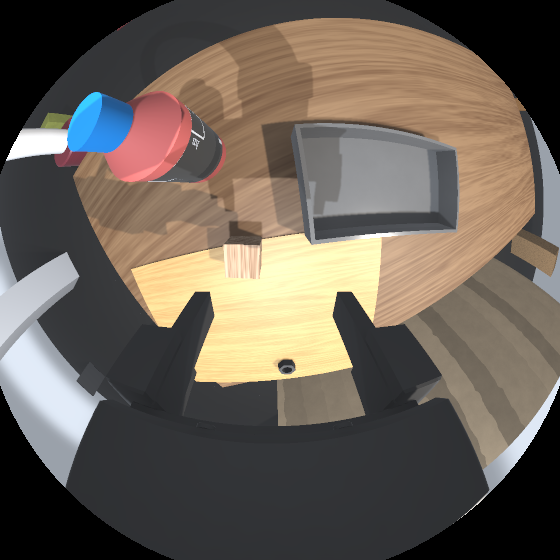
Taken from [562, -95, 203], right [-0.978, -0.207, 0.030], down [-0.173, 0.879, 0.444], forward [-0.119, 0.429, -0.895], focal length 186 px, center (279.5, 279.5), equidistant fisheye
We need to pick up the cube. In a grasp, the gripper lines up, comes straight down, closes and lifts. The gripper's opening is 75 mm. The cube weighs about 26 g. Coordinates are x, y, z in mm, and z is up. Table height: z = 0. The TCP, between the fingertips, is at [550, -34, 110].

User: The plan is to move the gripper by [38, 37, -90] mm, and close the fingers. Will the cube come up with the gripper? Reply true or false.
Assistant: false

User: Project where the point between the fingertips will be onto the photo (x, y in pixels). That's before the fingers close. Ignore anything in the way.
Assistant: [233, 280]

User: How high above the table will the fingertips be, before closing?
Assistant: 20 mm
